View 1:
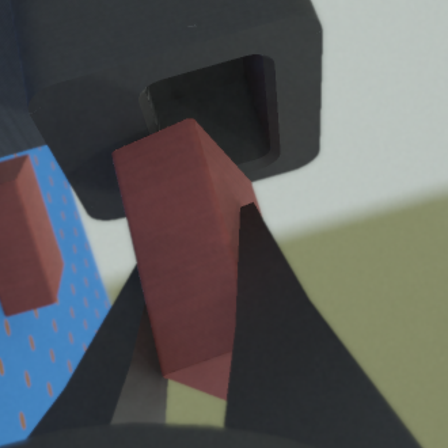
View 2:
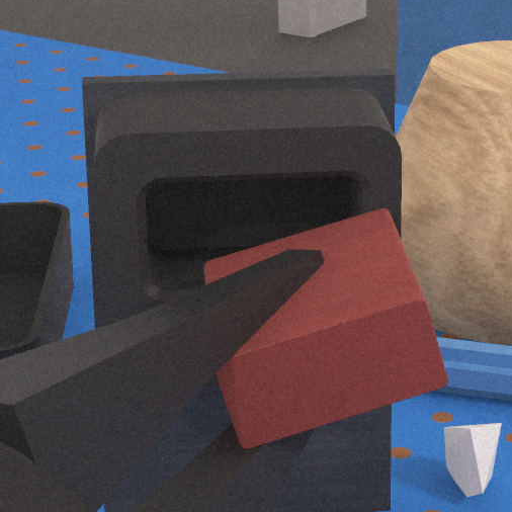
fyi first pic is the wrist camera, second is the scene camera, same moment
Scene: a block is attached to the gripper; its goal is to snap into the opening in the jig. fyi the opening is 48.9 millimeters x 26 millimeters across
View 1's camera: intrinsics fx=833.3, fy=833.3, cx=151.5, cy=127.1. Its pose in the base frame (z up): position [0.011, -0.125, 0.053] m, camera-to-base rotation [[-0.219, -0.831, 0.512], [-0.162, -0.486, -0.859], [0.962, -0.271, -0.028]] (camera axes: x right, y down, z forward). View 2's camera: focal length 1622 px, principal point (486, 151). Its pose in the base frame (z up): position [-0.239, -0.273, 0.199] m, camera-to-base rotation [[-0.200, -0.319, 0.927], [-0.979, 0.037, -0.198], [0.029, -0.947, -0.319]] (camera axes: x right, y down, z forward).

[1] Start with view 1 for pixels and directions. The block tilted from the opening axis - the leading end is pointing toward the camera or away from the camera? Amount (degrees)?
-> 0°
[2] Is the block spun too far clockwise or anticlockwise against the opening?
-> anticlockwise
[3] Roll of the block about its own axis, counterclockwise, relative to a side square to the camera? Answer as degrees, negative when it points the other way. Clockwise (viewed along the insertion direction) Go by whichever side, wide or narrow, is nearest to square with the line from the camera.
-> 15
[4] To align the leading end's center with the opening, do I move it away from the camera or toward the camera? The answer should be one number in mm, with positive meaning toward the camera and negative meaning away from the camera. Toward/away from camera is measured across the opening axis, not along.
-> 11.1
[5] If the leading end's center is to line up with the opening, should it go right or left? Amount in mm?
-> 9.4 mm right
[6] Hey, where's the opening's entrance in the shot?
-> (215, 129)
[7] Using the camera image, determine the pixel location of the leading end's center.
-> (186, 169)
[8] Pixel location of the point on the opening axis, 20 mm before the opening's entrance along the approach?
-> (239, 204)
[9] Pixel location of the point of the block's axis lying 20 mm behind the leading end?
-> (207, 243)
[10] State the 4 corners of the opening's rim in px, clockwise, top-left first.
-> (144, 89), (264, 55), (273, 161), (176, 188)
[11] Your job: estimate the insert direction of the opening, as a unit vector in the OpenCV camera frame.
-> [-0.22, -0.83, 0.51]
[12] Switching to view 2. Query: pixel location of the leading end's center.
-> (308, 274)
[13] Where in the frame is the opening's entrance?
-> (256, 236)
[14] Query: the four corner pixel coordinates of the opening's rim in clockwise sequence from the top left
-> (144, 187), (364, 178), (363, 283), (149, 294)
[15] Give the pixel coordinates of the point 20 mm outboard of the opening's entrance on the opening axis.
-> (263, 270)
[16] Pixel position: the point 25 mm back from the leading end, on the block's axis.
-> (319, 319)
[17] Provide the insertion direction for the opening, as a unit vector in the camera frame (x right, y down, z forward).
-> [-0.20, -0.32, 0.93]
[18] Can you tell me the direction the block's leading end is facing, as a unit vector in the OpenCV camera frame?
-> [-0.20, -0.32, 0.93]
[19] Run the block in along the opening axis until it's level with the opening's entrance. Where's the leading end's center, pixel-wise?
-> (307, 270)
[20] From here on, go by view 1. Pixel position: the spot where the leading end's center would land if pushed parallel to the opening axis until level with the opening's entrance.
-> (184, 162)
